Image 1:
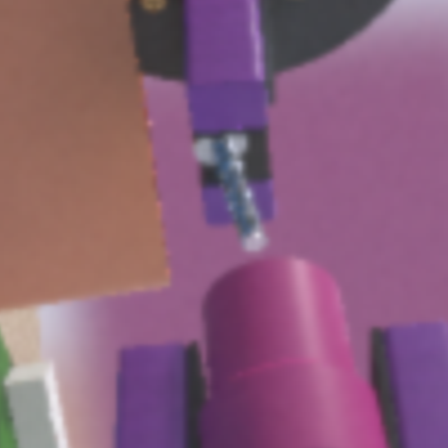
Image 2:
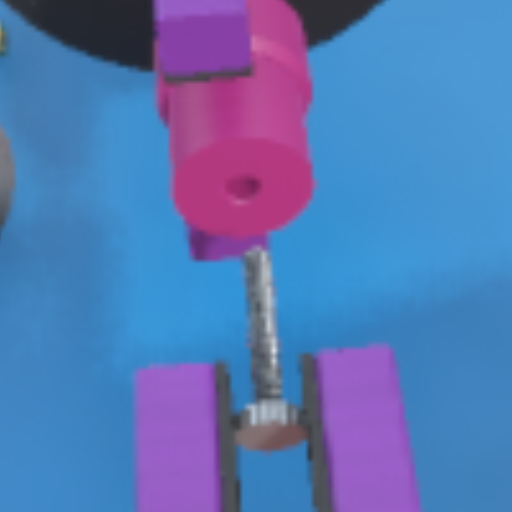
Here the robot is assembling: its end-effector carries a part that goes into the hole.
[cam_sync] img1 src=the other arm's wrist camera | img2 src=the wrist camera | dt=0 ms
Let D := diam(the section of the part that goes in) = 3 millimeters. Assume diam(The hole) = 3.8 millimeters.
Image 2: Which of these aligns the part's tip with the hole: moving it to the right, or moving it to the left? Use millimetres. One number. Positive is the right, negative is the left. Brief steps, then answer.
Tip at [256, 256], hole at [242, 189]
Gap along the axis ≈ 9.1 mm
Pushed straight in, it lands at [250, 194]
Its miss has a component of 7.5 px to the right
Scale that way ≈ 9.09 px/mm
Offset = 7.5 / 9.09 = 0.8 mm
Answer: -0.8
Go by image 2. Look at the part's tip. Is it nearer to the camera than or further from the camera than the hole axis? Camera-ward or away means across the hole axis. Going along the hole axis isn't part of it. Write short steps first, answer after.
Image 2: tip at [256, 256], hole at [242, 189]
Image 1: tip at [254, 243], hole at [270, 305]
Let g be the gap along the axis, d the offset away from image 2's camera, and s the offset to the right in image 2
s ≈ 0.8 mm
In image 2 it looks 7.1 mm out along the axis: 0.71 g + 0.7 d = 7.1
In image 1 it looks -0.8 mm across the axis (right is positive): -1.0 d + 0.03 s = -0.8
Solving: g = 9.2 mm, d = 0.8 mm
Answer: Further
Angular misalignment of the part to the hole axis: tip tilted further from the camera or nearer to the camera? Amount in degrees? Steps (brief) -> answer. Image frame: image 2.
If it were straight, the part would be seen about 49° from end-on
It's seen about 56° from end-on
Its rear end leans 56 - 49 = 7° further from the camera, so its tip points nearer to the camera
Answer: 7° nearer
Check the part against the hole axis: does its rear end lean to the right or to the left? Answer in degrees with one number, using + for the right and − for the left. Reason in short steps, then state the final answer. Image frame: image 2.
Tip at [256, 256]
20 mm back along its center line: [270, 428]
If it were straight, that would be at [271, 414]
The difference has a component of 2.0 px to the left
At about 10.43 px/mm, that's 2.0 / 10.43 = 0.2 mm
Its rear end leans asin(0.2 / 20) = 1° that way, so its tip points to the right
Answer: -1
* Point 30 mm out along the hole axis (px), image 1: [244, 135]
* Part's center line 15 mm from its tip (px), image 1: [227, 163]
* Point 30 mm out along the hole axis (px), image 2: [262, 418]
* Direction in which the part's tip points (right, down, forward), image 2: [-0.04, -0.88, 0.48]
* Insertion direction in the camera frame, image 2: [-0.04, -0.80, 0.59]
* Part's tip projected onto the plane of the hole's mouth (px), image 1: [262, 301]
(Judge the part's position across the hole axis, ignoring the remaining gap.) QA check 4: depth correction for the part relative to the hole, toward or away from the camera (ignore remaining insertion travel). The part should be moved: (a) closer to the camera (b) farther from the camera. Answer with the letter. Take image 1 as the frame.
b
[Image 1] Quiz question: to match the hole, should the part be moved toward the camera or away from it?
Away from it
